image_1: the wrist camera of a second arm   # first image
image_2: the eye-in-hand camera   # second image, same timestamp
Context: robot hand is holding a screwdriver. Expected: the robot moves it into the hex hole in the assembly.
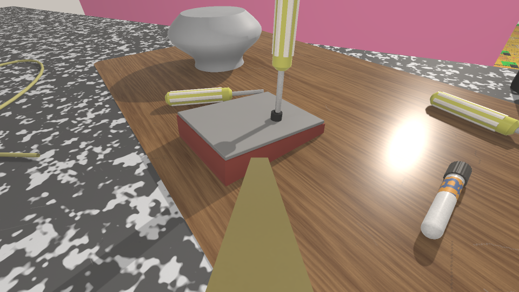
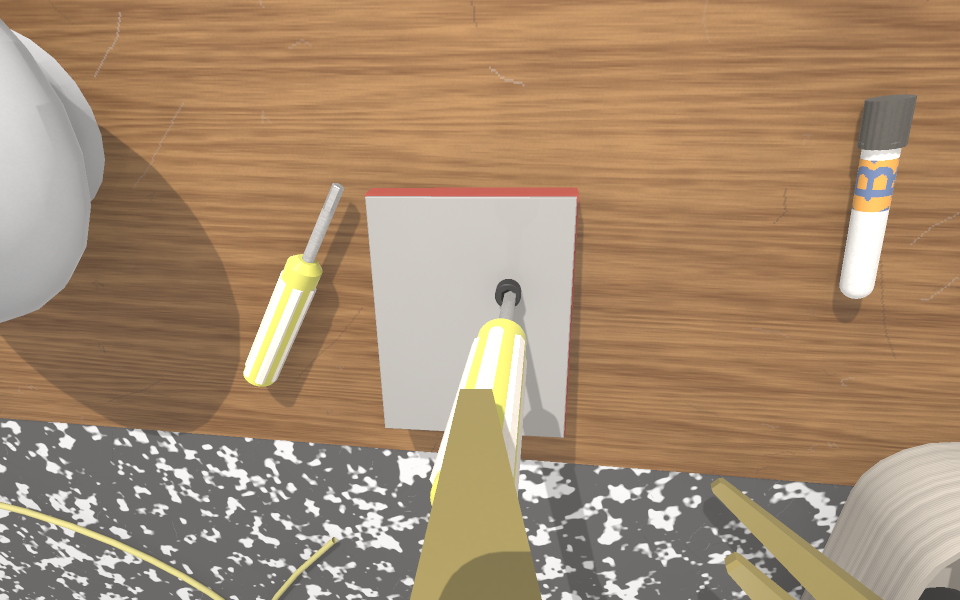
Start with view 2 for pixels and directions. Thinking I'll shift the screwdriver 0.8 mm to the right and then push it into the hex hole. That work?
Not yet. That move goes the wrong way. Shift the screwdriver 0.8 mm to the left. Then guide it straight in.
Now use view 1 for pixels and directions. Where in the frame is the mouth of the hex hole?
[276, 111]
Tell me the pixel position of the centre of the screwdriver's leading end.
[277, 111]
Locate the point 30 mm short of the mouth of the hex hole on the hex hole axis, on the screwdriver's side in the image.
[281, 73]
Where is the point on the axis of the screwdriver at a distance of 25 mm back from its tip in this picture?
[280, 80]
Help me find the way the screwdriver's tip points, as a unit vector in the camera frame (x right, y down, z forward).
[-0.04, 0.83, 0.55]
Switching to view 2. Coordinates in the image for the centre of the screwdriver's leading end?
[510, 296]
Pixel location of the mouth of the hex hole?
[507, 296]
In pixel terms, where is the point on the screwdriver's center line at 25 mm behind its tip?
[504, 325]
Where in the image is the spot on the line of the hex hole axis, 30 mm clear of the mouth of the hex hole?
[502, 330]
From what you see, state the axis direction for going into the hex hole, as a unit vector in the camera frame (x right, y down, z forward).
[0.11, -0.33, 0.94]
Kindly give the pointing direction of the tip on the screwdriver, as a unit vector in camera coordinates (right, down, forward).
[0.13, -0.35, 0.93]
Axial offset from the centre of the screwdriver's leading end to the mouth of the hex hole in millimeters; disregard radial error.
0.2 mm
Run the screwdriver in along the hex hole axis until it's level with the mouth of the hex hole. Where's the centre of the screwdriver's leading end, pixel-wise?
[510, 296]
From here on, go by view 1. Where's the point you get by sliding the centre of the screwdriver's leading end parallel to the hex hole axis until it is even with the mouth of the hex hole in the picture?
[277, 112]
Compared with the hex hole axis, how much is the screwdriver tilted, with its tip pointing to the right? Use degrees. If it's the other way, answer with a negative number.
1.7
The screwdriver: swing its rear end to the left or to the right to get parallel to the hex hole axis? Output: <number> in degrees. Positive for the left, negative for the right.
-1.7
